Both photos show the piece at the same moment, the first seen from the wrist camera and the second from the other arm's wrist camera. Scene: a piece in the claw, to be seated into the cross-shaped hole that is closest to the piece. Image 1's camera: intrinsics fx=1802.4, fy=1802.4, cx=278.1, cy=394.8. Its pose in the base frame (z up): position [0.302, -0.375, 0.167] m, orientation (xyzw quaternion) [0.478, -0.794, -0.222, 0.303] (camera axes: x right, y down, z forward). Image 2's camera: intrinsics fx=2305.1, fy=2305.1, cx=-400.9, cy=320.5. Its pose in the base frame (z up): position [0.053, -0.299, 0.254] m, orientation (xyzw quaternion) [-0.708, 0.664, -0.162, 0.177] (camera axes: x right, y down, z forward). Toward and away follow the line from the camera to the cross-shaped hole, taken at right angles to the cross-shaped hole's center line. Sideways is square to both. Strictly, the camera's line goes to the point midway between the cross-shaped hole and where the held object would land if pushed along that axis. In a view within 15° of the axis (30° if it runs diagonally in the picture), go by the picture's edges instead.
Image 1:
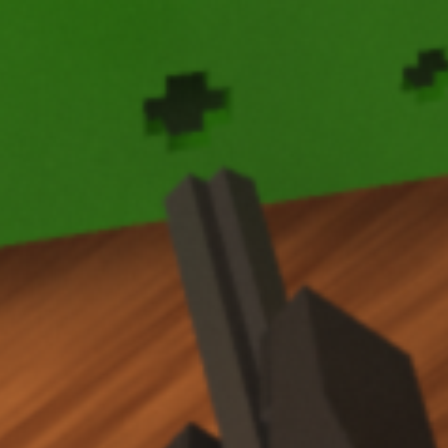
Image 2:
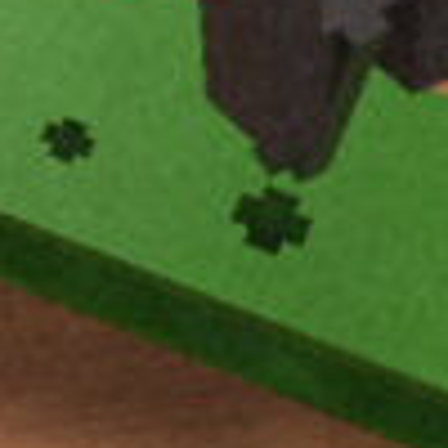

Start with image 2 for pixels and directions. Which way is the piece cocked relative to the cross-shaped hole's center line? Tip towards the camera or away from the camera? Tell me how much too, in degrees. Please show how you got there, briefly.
If it were straight, the piece would be seen about 36° from end-on
It's seen about 24° from end-on
Its back end leans 36 - 24 = 12° towards the camera, so its tip points away from the camera
So: away, 12 degrees
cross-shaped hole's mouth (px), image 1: (188, 111)
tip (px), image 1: (210, 200)
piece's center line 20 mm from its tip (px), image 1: (254, 365)
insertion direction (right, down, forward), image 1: [-0.27, -0.64, 0.72]
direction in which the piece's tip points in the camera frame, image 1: [-0.22, -0.79, 0.58]
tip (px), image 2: (293, 147)
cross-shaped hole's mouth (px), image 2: (272, 220)
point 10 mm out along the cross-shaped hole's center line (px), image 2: (293, 176)
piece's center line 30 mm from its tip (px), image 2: (336, 35)
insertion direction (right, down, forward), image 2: [0.01, 0.47, 0.89]
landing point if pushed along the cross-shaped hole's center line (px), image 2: (259, 216)
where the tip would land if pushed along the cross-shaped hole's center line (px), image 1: (173, 114)
